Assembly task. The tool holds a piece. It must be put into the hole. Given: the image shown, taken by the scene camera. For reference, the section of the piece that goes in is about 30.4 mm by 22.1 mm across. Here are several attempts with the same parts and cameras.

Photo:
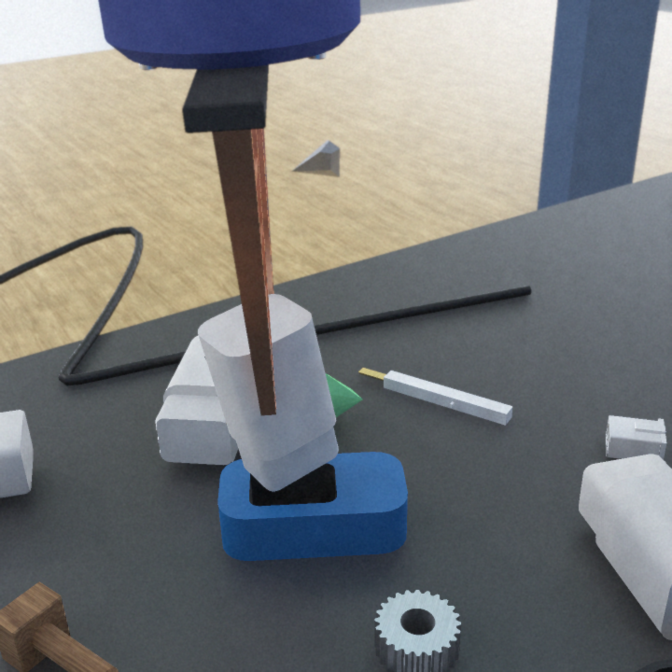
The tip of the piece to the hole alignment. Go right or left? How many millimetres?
0.2 mm left
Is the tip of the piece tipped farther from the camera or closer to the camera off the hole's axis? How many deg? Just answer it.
1 degree farther
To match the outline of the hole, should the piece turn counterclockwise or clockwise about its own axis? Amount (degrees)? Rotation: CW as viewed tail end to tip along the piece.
30 degrees clockwise
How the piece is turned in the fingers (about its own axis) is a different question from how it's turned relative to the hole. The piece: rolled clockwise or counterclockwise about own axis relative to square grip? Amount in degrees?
30 degrees counterclockwise
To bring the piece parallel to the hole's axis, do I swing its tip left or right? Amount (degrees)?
10 degrees left
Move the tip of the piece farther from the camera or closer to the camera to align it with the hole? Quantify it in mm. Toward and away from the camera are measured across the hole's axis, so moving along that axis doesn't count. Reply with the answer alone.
4.2 mm closer
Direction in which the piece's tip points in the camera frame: [0.19, 0.84, 0.50]

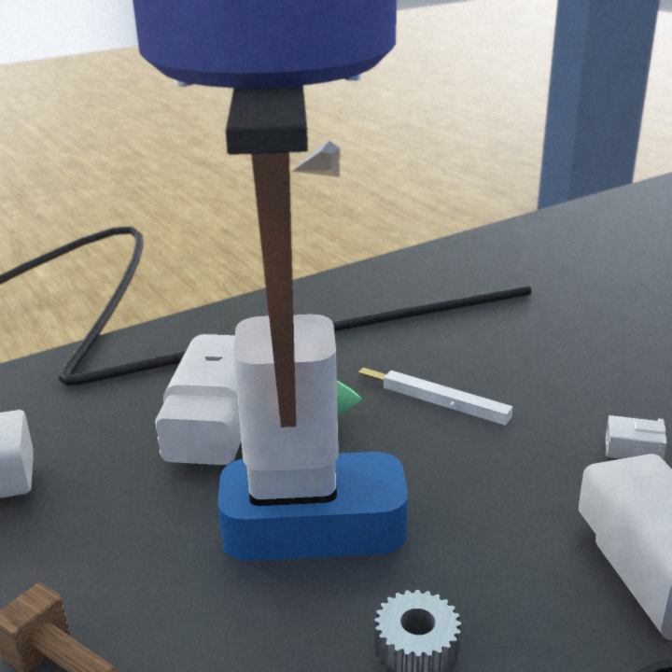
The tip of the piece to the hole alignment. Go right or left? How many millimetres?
0.0 mm
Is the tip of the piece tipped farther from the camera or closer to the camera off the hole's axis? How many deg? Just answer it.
0 degrees
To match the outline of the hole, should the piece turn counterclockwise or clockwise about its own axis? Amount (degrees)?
0 degrees
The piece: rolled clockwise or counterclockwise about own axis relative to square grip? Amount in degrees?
0 degrees
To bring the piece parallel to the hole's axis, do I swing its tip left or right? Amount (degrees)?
0 degrees
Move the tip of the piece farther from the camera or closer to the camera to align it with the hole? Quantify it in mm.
0.0 mm
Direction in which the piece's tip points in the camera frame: [0.02, 0.87, 0.49]
